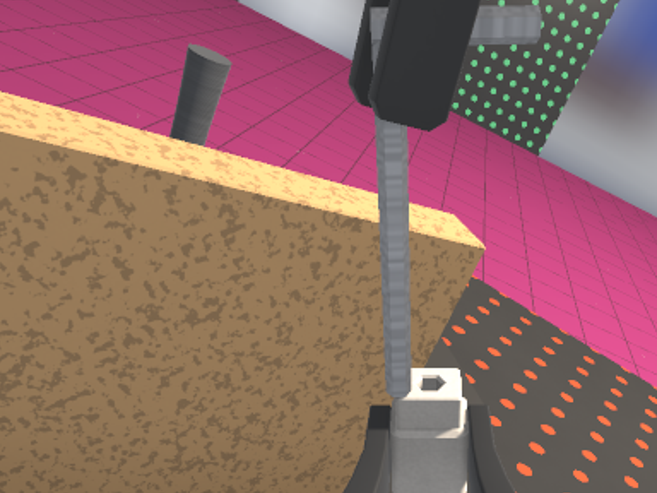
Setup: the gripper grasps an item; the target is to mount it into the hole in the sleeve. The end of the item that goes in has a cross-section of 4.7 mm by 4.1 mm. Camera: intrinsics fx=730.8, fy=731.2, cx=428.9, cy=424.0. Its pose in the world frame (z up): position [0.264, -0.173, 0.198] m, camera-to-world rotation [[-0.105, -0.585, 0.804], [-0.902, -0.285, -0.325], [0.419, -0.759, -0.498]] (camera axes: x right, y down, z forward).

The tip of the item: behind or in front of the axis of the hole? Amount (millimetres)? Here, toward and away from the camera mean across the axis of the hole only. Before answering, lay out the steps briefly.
Tip at (398, 392), hole at (429, 382)
Gap along the axis ≈ 0.2 mm
Pushed straight in, it lands at (398, 393)
Its miss has a component of 10.1 px toward the viewer
Scale that way ≈ 2.98 px/mm
Offset = 10.1 / 2.98 = 3.4 mm
So: in front, 3.4 mm
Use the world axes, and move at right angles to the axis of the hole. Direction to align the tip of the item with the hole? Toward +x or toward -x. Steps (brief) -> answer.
Move to the right ≈ 5.7 mm, along [-0.08, -0.90, 0.42]
Move away from the viewer ≈ 3.4 mm, along [1.00, -0.07, 0.03]
x: 5.7 × -0.08 + 3.4 × 1.0 = 2.9 mm
So: +x
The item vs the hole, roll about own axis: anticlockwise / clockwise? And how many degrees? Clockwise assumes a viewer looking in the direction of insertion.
Unclear from this view: probably between 19° clockwise and 11° anticlockwise. I'd look again from closer, or from another side.
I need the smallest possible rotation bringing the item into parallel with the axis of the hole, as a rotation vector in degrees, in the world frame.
[0, 0, 0]
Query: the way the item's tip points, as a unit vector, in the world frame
[-0.01, -0.42, -0.91]
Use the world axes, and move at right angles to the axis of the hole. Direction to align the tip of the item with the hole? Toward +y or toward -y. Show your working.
Move to the right ≈ 5.7 mm, along [-0.08, -0.90, 0.42]
Move away from the viewer ≈ 3.4 mm, along [1.00, -0.07, 0.03]
y: 5.7 × -0.9 + 3.4 × -0.07 = -5.4 mm
So: -y
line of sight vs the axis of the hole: 57°
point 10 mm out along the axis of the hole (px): (429, 335)
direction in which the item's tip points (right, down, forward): [0.00, 0.81, 0.58]
